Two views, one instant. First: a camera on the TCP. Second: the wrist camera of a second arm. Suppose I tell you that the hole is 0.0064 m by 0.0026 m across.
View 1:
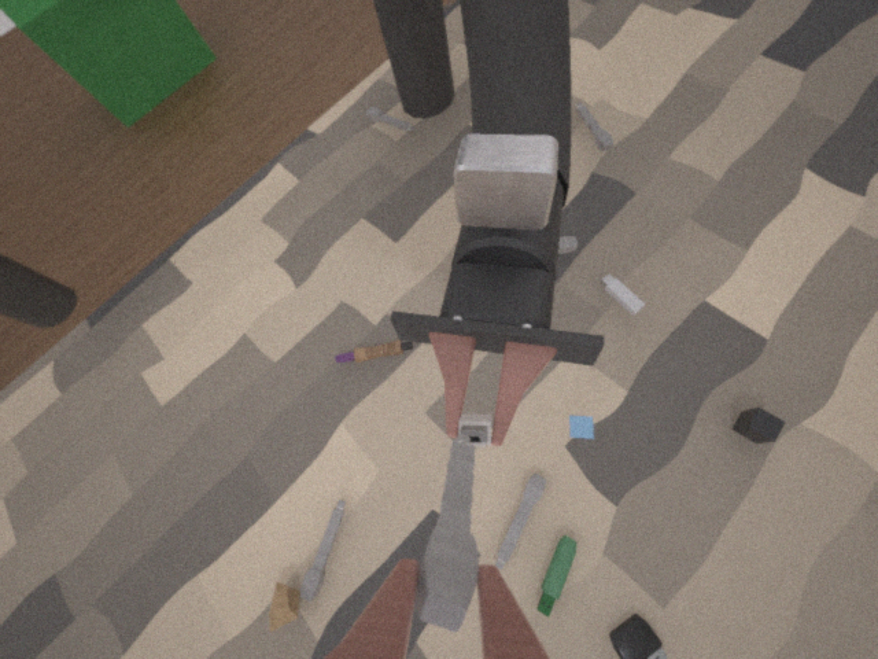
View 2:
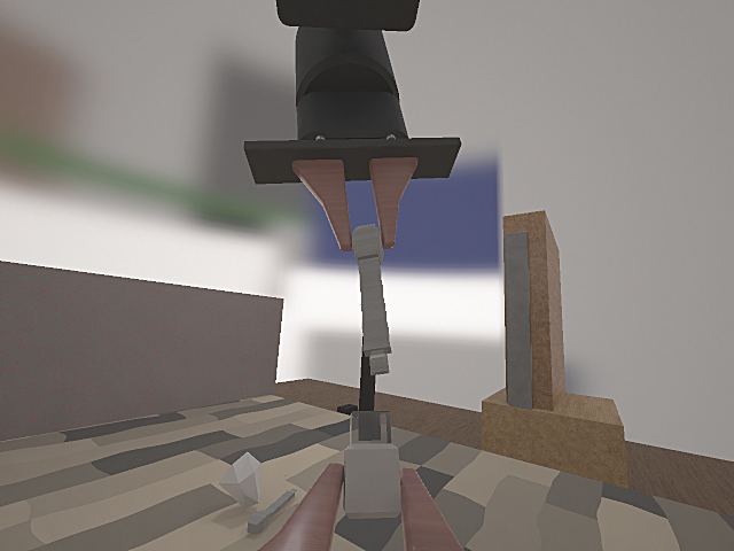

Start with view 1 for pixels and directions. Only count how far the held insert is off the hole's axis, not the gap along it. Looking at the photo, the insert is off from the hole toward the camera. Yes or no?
Yes

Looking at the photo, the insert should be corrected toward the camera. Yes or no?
No

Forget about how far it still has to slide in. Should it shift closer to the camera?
No

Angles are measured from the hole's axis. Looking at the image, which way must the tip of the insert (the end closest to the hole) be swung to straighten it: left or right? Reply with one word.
right

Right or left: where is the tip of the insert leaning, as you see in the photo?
left

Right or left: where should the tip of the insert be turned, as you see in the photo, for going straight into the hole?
right

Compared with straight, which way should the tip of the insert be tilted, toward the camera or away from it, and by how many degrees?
Away from the camera, 13°

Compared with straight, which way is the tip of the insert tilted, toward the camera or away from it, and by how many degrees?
Toward the camera, 13°

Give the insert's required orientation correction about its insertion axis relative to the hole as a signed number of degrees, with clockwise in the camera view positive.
-16°

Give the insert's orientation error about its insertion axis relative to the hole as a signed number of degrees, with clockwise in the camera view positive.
16°

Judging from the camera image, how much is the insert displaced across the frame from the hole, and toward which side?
3.6 mm toward the left

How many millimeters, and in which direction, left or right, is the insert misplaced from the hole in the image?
3.6 mm, left
